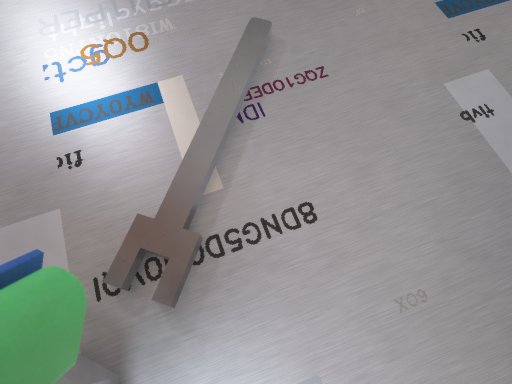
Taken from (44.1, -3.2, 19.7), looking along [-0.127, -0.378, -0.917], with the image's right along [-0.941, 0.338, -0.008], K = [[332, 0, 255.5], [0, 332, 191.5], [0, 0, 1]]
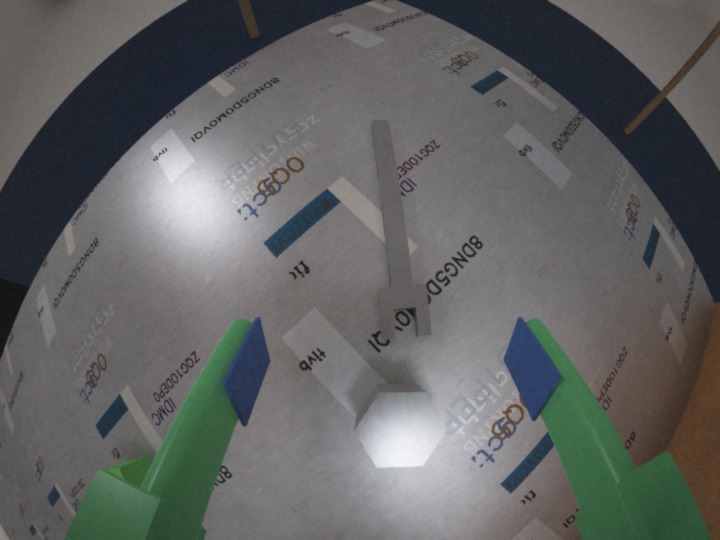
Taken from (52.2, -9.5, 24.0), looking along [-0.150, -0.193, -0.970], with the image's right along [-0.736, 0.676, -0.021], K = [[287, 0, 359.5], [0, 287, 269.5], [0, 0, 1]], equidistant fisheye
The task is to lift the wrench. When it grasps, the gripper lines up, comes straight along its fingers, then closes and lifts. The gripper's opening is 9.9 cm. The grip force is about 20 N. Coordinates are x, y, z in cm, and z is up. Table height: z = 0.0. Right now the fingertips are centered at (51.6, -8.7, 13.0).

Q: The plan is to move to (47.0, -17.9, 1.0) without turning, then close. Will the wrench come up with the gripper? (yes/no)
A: no
